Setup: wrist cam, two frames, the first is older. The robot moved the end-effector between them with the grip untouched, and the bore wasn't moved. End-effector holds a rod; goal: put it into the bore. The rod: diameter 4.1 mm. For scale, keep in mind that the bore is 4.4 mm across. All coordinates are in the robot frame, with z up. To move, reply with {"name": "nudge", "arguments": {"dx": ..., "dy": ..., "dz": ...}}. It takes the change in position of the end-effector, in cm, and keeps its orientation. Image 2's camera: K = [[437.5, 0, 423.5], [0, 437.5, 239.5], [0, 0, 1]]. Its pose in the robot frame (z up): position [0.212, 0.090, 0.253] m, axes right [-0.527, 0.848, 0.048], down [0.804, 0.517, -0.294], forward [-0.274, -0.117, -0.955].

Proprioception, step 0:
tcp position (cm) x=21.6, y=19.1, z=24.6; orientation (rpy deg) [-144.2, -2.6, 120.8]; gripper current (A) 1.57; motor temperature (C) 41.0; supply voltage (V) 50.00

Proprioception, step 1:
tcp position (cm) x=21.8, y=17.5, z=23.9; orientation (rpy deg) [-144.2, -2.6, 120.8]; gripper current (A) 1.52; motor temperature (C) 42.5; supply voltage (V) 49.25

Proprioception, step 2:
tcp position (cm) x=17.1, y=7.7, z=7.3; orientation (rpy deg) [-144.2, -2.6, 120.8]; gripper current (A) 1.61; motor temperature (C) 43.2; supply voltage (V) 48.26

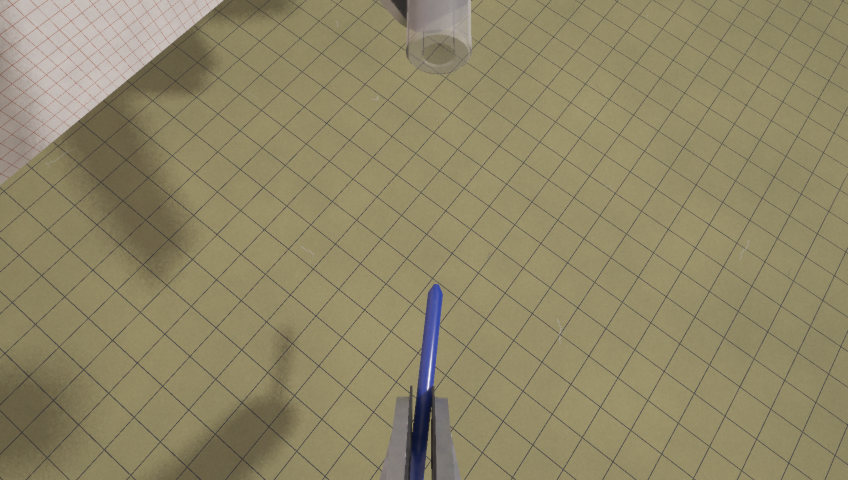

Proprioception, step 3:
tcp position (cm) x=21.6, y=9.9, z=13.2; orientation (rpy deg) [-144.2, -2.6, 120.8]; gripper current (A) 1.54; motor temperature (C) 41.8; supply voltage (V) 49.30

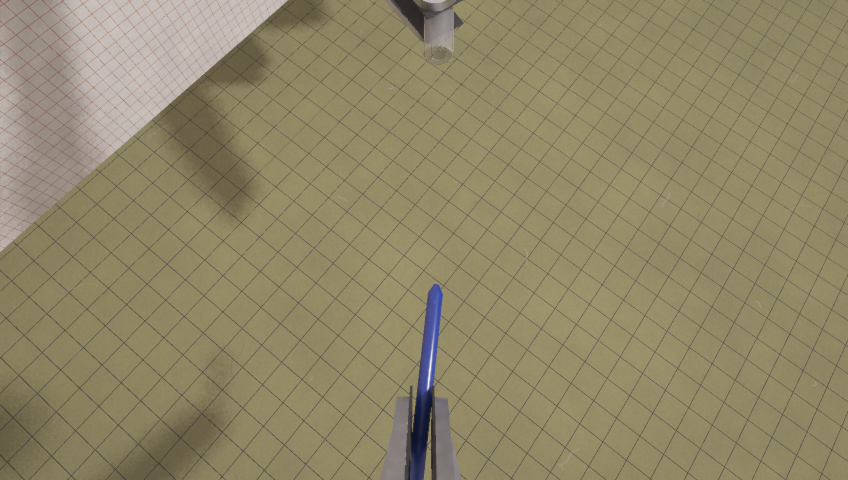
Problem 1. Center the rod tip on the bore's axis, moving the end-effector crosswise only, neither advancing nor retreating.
{"name": "nudge", "arguments": {"dx": 0.0, "dy": 0.0, "dz": 0.4}}
